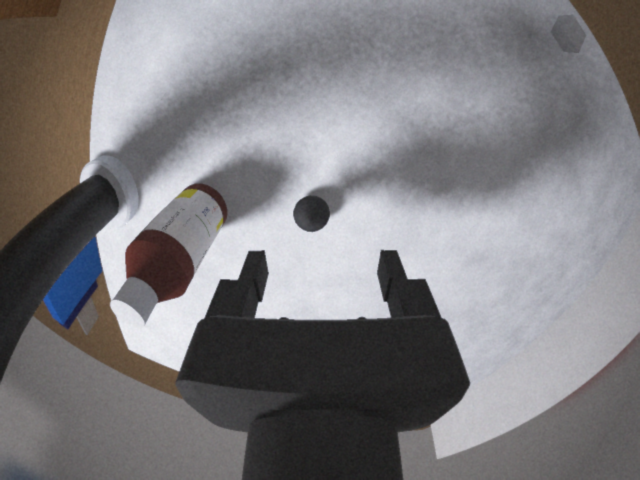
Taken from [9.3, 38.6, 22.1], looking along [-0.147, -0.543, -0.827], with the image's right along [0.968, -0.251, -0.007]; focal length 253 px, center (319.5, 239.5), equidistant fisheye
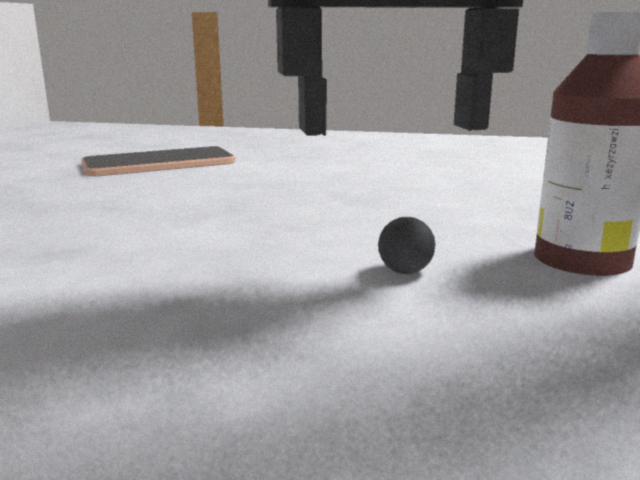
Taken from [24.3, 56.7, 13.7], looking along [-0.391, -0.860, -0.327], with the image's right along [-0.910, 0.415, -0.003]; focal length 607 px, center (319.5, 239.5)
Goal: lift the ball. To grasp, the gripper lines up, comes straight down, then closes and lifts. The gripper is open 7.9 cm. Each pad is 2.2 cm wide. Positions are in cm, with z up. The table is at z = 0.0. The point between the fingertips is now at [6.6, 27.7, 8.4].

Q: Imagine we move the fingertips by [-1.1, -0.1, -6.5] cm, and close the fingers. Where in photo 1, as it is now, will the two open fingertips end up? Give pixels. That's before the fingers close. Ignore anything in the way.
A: [269, 220] and [354, 219]

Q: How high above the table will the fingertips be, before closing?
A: 1.9 cm

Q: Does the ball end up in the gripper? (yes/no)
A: yes
